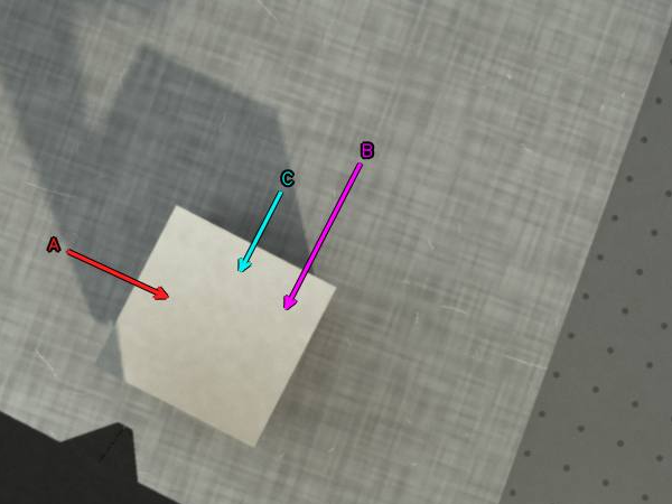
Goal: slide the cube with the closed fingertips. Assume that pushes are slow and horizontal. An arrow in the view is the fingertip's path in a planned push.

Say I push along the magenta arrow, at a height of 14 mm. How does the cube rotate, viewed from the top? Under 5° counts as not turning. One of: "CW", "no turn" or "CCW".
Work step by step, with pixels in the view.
The push goes from (359, 164) to (286, 307).
In the view, it goes mostly down.
The center of mass is at (216, 321).
The push's line passes right of the center of mass.
Pushing down, right of the center of mass, turns it clockwise.
Answer: CW
